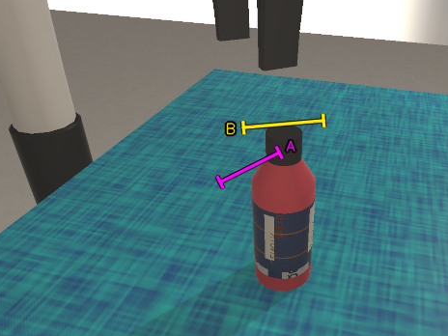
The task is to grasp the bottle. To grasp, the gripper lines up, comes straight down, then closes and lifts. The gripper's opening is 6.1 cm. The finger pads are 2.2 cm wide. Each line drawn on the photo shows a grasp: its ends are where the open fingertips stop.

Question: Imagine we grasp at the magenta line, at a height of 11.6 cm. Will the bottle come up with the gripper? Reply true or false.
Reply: false
